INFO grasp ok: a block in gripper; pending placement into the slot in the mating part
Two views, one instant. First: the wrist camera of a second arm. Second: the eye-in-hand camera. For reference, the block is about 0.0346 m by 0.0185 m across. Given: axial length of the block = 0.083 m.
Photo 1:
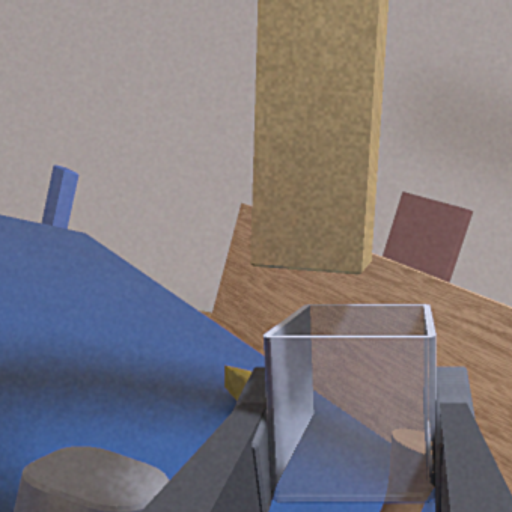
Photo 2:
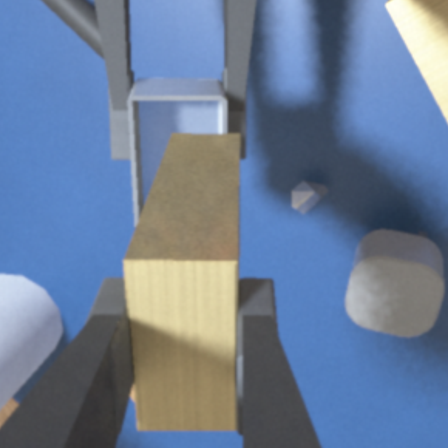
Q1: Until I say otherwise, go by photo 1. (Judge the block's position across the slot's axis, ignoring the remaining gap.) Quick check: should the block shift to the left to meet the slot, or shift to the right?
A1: It should shift to the right.

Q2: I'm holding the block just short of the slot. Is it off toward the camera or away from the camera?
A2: It's off away from the camera.

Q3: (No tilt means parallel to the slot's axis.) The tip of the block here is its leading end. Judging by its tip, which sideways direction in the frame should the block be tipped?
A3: Right

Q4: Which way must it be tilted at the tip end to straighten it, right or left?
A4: right
